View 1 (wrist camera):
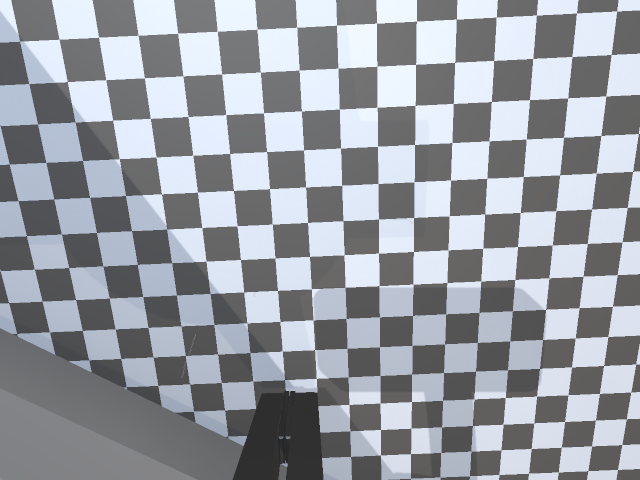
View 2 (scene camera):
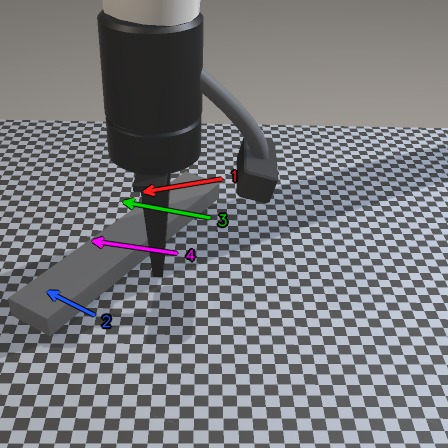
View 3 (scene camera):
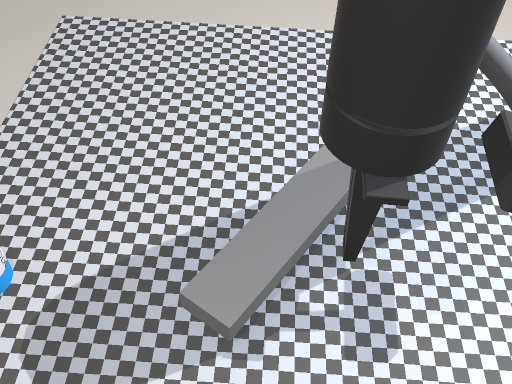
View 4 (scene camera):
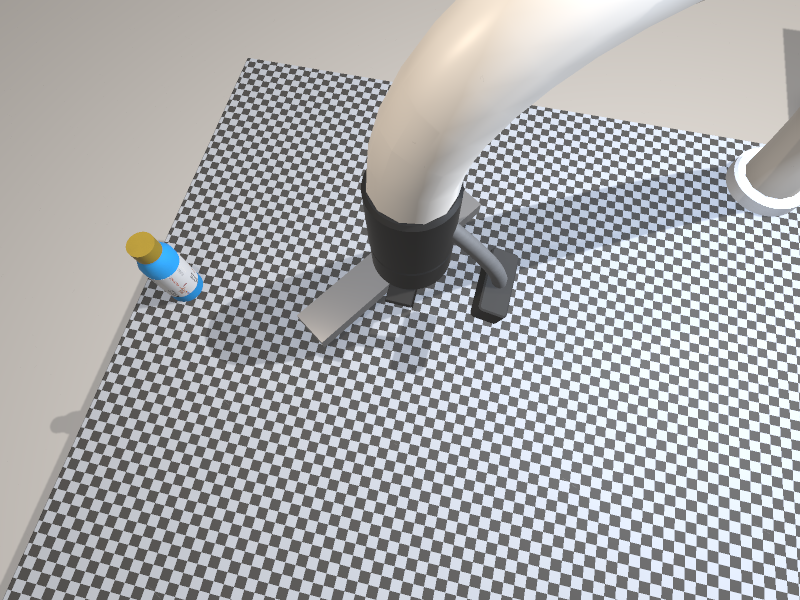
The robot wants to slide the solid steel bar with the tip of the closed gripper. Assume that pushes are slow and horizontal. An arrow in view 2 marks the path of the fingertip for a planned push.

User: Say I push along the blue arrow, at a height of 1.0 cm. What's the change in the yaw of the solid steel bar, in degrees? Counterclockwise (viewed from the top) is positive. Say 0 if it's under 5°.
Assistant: -14
